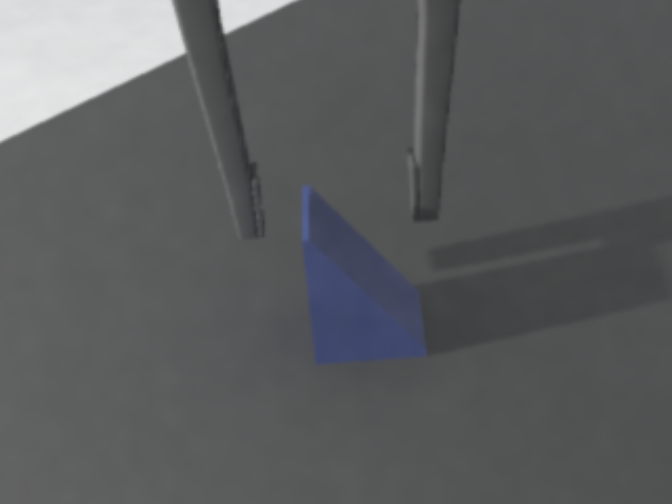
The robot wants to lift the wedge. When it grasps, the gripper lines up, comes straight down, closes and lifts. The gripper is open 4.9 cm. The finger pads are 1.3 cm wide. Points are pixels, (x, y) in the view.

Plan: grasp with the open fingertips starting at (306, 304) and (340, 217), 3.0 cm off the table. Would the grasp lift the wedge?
Yes.
